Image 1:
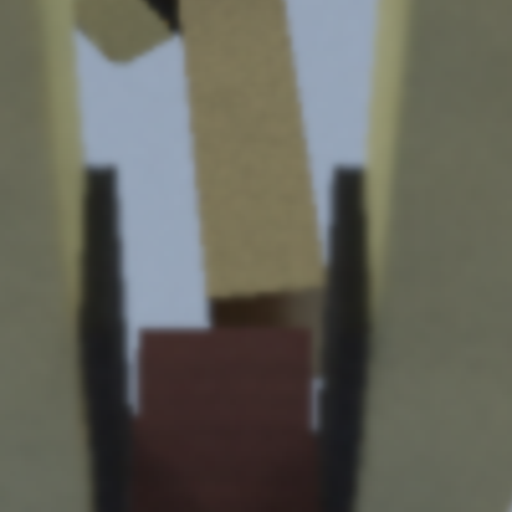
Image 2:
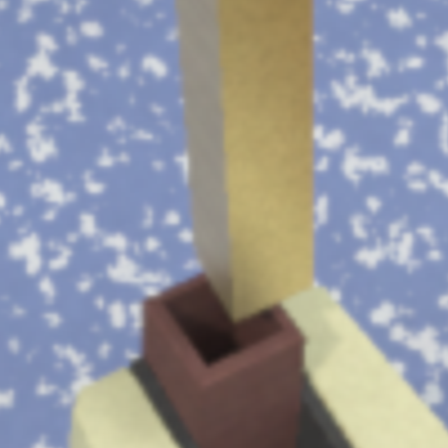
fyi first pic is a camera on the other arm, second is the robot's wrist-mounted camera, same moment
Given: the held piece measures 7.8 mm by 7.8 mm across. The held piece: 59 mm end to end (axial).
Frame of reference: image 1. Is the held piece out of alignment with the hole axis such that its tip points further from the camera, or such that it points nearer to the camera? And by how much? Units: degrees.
Nearer, 1°
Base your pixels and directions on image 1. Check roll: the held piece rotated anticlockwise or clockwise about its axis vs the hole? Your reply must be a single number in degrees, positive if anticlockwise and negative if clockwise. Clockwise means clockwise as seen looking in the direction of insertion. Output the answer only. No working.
-4
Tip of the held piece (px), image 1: [270, 338]
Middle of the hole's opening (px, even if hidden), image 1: [224, 386]
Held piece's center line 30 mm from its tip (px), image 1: [238, 69]
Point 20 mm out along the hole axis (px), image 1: [224, 187]
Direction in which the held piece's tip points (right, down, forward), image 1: [0.07, 0.77, -0.63]
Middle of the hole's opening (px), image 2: [223, 315]
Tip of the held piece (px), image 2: [254, 271]
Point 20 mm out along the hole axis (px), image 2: [230, 167]
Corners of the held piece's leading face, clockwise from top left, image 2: [194, 256], [272, 223], [314, 286], [234, 321]
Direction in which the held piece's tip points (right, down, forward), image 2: [0.03, 0.71, 0.70]
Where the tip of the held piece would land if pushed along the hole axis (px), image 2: [252, 302]
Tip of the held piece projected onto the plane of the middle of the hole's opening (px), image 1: [271, 386]
